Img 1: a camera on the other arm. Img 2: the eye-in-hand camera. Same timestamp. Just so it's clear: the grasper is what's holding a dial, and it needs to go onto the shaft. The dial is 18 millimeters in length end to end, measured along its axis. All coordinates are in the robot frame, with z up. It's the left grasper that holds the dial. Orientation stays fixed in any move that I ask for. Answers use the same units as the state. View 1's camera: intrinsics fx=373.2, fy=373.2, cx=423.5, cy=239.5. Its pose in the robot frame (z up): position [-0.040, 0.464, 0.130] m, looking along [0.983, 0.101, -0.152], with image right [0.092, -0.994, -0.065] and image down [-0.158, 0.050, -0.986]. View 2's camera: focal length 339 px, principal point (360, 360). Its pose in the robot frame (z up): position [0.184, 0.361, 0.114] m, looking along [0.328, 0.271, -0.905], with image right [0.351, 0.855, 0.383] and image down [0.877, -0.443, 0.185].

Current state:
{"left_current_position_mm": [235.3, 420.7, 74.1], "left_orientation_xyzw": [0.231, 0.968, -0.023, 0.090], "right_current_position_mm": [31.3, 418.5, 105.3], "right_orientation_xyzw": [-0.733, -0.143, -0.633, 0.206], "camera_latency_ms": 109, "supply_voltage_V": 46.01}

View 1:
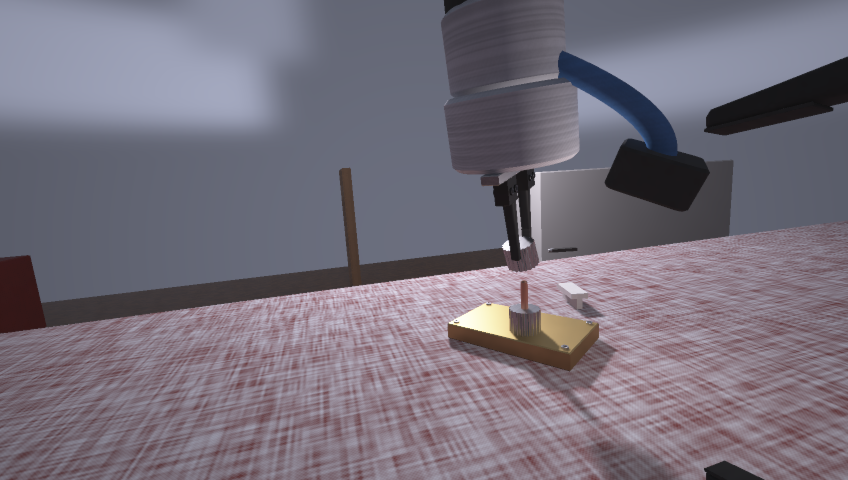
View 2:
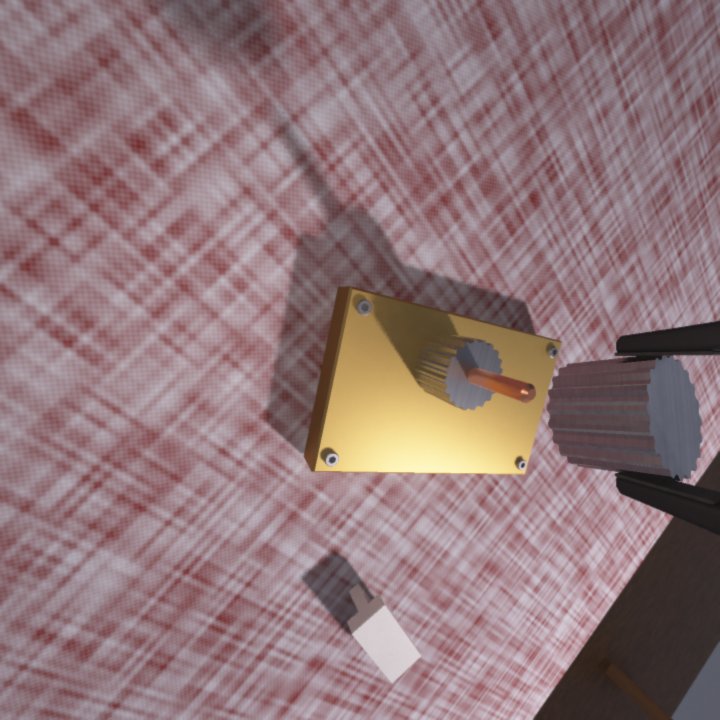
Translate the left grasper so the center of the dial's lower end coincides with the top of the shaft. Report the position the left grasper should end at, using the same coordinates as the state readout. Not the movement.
[234.2, 420.8, 61.7]

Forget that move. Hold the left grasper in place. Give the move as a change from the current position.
[0.0, 0.0, 0.0]
